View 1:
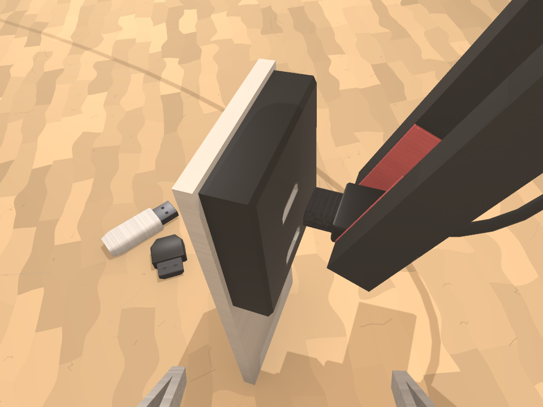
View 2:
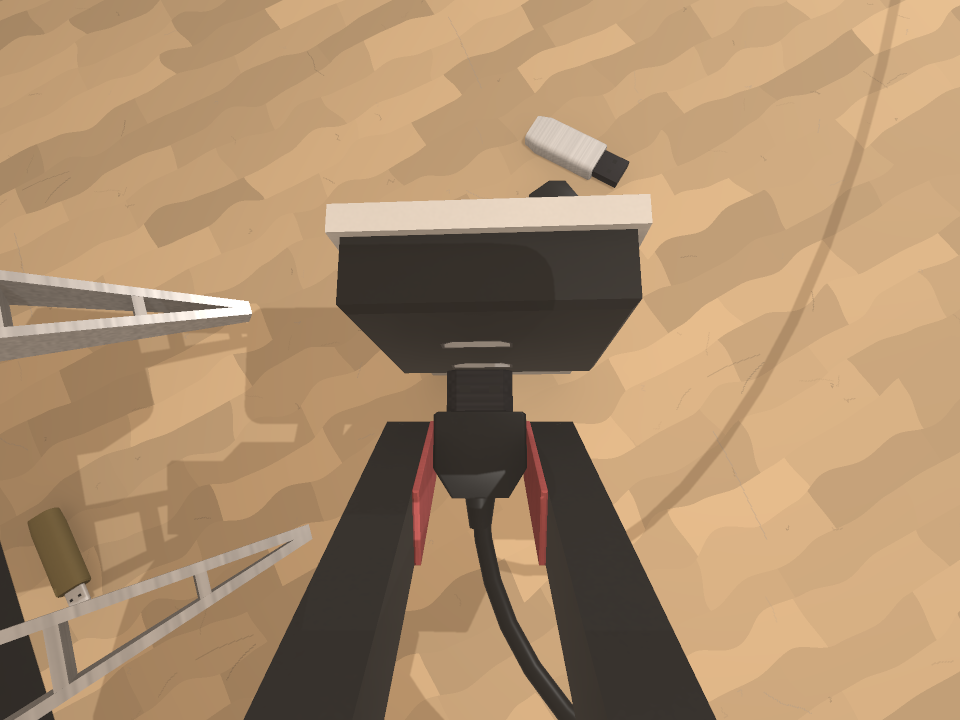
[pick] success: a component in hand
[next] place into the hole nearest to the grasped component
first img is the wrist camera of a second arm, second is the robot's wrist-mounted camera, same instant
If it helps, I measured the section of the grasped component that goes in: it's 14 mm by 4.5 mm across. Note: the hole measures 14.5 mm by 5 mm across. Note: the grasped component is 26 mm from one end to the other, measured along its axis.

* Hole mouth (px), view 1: (290, 201)
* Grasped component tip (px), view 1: (309, 203)
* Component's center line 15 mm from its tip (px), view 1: (358, 215)
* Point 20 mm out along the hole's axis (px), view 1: (355, 216)
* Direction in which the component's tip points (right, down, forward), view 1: [-0.94, -0.24, 0.25]
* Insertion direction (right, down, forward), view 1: [-0.94, -0.21, 0.28]
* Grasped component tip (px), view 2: (479, 370)
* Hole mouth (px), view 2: (476, 344)
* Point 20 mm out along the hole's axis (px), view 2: (476, 436)
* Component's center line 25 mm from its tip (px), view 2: (480, 490)
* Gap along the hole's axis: 6.0 mm
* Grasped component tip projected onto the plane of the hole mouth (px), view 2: (479, 343)
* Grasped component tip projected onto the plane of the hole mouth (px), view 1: (290, 199)
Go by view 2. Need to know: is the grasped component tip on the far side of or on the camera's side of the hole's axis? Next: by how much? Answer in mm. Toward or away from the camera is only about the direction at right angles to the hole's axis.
Camera's side, 0.5 mm
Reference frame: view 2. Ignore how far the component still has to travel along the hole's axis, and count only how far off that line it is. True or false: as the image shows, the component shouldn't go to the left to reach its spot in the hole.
False
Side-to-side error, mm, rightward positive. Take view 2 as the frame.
0.7 mm
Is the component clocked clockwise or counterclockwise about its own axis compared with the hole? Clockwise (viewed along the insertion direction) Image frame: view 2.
Clockwise
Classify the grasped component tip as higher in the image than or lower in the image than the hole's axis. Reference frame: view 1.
Higher
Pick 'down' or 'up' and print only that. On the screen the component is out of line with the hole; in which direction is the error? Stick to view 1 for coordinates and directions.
up
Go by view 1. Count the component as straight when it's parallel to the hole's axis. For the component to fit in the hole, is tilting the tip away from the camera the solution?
Yes
